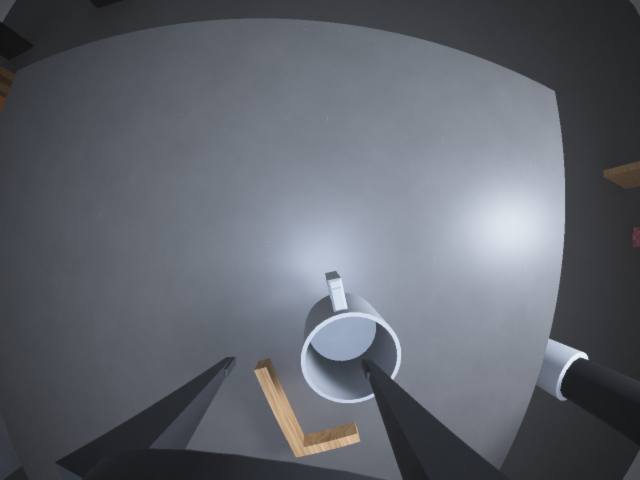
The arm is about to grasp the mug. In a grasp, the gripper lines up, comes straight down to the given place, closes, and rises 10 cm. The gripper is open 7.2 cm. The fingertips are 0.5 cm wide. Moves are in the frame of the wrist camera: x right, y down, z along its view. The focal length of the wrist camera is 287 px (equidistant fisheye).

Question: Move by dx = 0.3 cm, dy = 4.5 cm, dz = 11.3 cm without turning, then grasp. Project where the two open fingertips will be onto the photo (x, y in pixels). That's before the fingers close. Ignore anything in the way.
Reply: [273, 356] and [347, 357]

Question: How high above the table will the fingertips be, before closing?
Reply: 5.9 cm

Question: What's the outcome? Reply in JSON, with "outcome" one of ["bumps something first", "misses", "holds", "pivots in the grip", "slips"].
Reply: {"outcome": "holds"}

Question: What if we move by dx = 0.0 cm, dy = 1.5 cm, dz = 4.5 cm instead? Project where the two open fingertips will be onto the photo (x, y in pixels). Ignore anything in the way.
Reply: [254, 354] and [352, 355]

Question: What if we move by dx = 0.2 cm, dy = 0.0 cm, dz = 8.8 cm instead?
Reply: [266, 320] and [350, 320]

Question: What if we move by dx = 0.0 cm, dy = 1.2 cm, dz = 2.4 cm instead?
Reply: [247, 362] and [355, 363]

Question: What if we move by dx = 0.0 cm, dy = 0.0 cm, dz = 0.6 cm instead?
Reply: [239, 356] and [360, 358]

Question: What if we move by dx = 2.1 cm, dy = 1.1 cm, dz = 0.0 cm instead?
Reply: [272, 379] and [395, 377]

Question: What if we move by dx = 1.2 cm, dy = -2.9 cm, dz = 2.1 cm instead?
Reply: [260, 305] and [376, 305]

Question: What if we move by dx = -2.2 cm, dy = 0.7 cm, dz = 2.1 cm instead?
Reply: [213, 354] and [321, 359]

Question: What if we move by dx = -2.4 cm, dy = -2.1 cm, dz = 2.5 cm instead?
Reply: [210, 313] and [319, 316]
